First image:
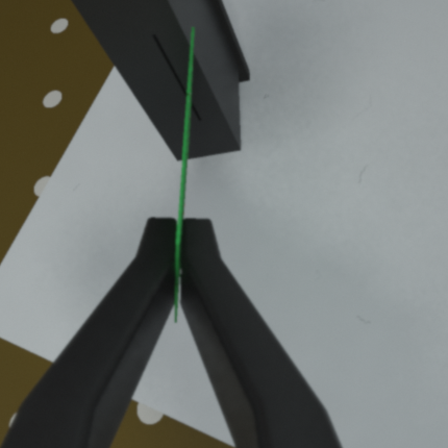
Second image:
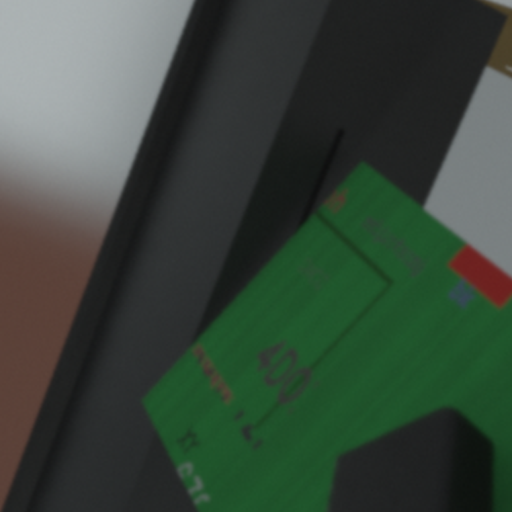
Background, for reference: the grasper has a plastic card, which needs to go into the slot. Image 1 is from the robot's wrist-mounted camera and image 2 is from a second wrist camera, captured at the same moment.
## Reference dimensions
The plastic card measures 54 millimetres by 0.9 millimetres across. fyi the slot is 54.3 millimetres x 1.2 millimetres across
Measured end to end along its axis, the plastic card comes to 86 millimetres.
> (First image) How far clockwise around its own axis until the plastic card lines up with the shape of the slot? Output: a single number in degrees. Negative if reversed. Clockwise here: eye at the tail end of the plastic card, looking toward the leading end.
-20
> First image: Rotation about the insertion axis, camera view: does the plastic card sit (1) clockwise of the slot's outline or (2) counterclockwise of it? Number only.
1
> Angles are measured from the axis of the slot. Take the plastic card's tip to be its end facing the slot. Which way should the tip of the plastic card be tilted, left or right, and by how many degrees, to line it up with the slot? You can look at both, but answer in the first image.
Left, 2 degrees
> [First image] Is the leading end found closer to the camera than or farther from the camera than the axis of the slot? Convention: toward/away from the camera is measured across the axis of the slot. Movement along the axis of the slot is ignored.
closer
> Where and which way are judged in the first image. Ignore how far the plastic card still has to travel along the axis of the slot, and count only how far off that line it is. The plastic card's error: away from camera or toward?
Toward the camera.
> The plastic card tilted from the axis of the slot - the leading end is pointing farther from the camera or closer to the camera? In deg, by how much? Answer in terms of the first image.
farther, 4 deg
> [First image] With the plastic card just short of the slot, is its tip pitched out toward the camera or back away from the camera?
Back away from the camera
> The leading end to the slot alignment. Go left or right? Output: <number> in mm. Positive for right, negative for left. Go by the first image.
-5
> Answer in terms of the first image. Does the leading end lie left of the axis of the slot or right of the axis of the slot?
right
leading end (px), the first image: [190, 80]
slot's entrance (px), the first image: [179, 81]
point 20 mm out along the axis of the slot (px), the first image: [177, 123]
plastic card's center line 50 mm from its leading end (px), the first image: [183, 189]
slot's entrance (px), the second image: [278, 280]
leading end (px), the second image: [251, 283]
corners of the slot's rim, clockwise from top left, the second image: [336, 133], [342, 136], [224, 419], [218, 417]
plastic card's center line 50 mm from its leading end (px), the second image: [365, 422]
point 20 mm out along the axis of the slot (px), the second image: [323, 317]
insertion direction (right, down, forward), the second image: [-0.38, -0.39, 0.84]
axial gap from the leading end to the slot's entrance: 2 mm
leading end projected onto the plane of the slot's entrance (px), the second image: [247, 280]
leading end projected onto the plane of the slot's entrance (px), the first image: [190, 76]
